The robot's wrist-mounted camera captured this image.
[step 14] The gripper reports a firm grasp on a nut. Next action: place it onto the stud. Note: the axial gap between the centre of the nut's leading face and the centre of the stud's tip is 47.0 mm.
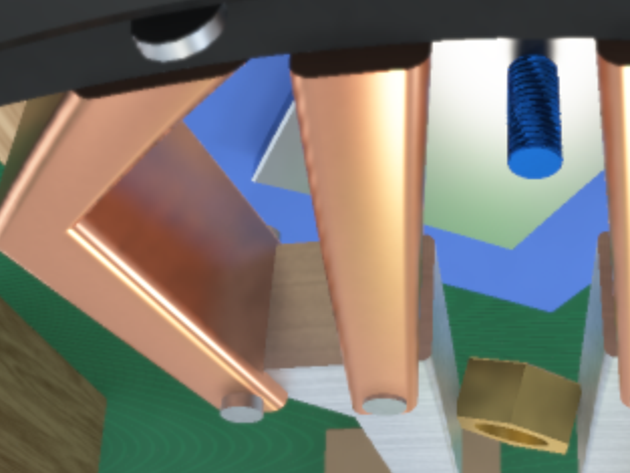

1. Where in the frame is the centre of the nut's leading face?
(526, 377)

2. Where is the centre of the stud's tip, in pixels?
(535, 164)

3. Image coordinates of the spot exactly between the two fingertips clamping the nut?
(519, 441)

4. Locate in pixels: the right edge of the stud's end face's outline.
(562, 163)

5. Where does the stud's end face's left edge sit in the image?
(507, 164)

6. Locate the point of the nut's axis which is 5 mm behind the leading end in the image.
(517, 411)

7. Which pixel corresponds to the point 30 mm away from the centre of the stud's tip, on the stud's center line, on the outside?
(539, 310)

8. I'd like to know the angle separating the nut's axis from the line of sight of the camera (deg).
77°

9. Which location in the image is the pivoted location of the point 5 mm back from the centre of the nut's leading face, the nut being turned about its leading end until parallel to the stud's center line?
(527, 410)

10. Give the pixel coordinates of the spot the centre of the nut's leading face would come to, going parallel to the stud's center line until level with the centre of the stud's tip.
(521, 124)

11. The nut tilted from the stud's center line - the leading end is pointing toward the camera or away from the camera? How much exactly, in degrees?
toward, 11°

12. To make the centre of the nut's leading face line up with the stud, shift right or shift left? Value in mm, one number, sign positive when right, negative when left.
2.2

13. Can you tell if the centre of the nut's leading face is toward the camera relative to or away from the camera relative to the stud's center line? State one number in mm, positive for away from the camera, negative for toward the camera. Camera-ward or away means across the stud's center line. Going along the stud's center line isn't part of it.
-11.0

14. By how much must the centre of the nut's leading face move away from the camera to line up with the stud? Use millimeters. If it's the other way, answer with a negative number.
11.0

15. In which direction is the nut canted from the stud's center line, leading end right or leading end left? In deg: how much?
right, 16°

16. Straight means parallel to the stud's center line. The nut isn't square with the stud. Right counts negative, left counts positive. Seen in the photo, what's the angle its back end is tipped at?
16°
